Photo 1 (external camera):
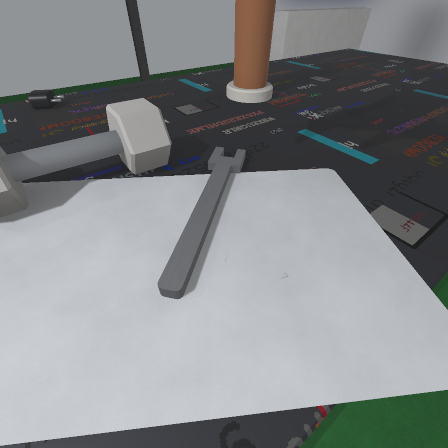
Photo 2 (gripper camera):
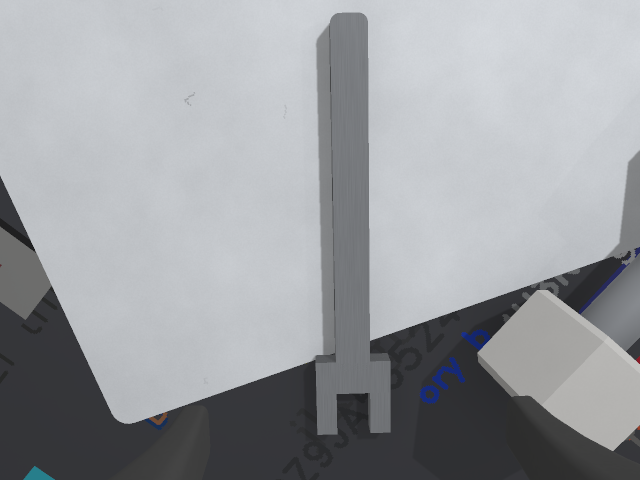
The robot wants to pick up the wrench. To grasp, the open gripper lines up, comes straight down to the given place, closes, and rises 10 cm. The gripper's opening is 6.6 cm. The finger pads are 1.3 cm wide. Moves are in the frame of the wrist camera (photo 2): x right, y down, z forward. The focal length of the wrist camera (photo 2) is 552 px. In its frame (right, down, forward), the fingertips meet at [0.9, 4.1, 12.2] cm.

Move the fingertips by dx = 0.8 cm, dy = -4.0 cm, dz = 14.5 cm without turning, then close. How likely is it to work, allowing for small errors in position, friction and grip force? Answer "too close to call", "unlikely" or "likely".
too close to call

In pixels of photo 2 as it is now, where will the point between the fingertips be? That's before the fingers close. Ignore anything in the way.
[353, 242]

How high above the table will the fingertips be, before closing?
0.8 cm
